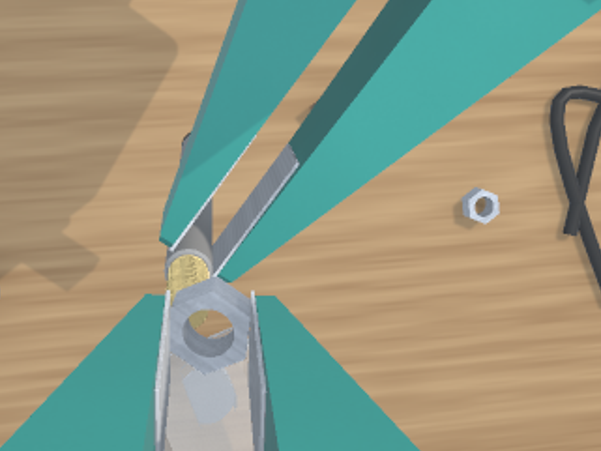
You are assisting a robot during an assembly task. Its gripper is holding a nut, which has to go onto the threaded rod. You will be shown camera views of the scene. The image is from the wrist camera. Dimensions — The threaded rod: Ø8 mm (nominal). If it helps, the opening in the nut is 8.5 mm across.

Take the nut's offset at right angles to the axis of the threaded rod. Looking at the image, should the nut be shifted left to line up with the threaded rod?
Yes

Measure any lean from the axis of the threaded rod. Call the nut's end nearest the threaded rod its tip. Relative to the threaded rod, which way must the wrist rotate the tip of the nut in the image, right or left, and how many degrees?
Left, 6 degrees

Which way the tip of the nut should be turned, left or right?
It should be turned to the left.
